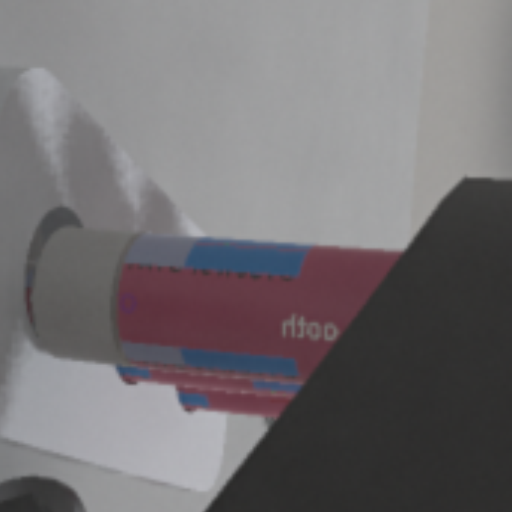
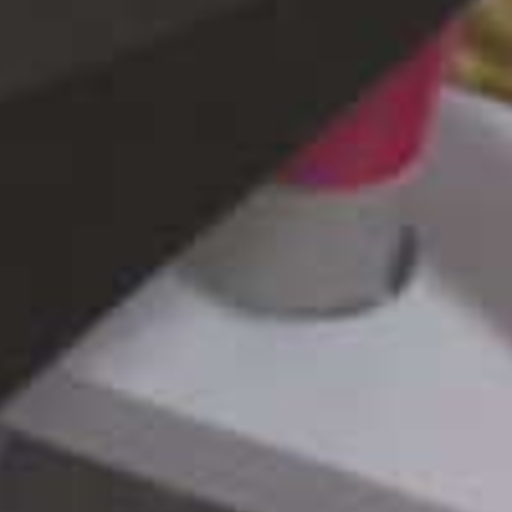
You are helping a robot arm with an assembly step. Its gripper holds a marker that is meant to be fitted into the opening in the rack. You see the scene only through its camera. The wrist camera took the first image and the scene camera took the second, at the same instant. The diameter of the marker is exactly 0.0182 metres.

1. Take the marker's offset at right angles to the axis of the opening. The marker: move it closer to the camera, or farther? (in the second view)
Farther

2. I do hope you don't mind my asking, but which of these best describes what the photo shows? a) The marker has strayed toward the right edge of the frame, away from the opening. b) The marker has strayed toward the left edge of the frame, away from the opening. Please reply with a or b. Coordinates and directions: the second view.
b

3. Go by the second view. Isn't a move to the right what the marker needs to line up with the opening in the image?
Yes

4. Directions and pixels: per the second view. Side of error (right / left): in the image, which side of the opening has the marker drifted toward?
Left
